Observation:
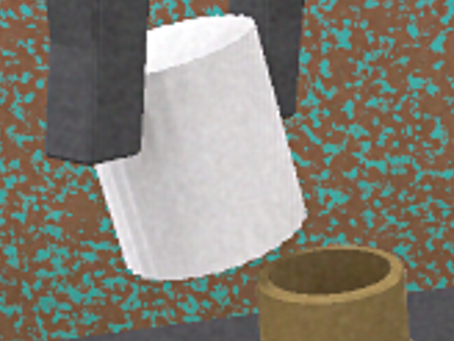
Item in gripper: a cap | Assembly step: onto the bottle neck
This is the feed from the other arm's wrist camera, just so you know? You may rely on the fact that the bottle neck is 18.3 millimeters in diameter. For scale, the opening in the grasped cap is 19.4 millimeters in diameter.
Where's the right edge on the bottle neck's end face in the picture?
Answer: (403, 263)

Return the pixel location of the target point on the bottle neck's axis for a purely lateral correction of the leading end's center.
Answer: (327, 248)

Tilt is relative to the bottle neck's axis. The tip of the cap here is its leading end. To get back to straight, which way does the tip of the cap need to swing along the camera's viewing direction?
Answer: Toward the camera

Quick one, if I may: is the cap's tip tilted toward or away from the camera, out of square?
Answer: Away

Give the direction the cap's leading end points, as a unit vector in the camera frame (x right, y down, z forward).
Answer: [0.24, 0.94, 0.25]

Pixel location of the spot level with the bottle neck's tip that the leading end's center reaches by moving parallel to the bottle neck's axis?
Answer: (218, 256)

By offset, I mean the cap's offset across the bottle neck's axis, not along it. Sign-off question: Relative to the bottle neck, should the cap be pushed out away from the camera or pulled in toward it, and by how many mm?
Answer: In toward the camera, 9.0 mm

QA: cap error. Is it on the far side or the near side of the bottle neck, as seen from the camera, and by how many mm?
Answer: Far side, 9.0 mm

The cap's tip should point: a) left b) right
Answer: a

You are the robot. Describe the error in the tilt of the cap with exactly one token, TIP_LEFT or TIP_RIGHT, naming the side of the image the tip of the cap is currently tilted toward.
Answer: TIP_RIGHT

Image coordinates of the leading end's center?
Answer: (216, 234)

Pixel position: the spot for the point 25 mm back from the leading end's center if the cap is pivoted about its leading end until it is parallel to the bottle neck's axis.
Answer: (197, 42)

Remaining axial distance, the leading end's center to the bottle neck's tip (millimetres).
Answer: 2.9 mm
